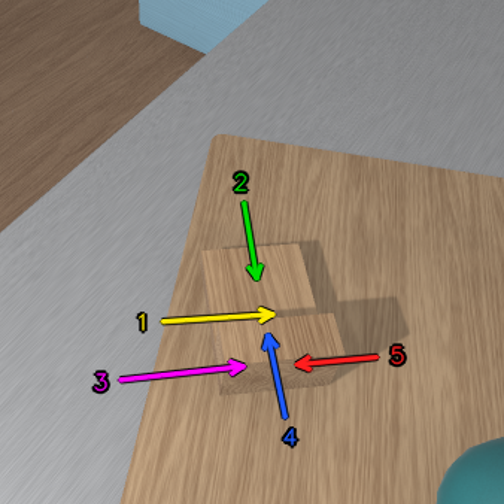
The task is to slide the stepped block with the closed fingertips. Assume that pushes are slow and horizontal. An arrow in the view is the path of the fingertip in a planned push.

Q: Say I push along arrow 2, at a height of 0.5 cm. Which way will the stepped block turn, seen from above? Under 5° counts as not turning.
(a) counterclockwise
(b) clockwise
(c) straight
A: c
